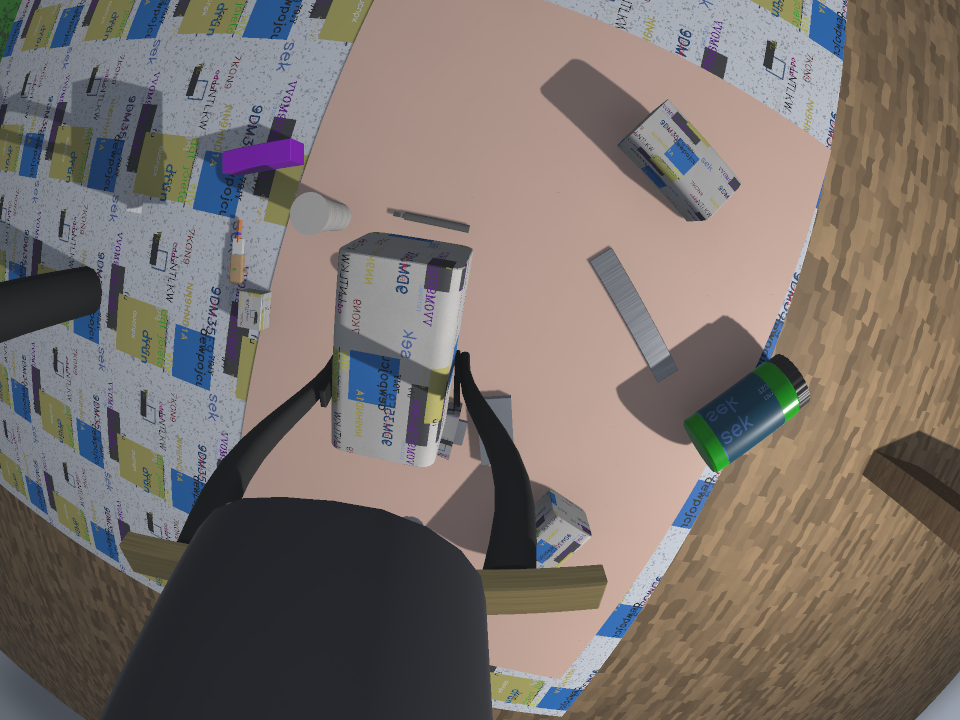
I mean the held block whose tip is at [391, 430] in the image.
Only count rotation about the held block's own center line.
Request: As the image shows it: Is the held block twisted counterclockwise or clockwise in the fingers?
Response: clockwise

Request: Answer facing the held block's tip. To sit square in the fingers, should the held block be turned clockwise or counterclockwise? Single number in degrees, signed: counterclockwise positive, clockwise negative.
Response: -6

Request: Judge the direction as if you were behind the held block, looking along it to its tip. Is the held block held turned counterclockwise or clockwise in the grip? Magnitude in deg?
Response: clockwise, 6°

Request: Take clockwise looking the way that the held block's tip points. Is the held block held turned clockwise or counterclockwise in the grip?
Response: clockwise
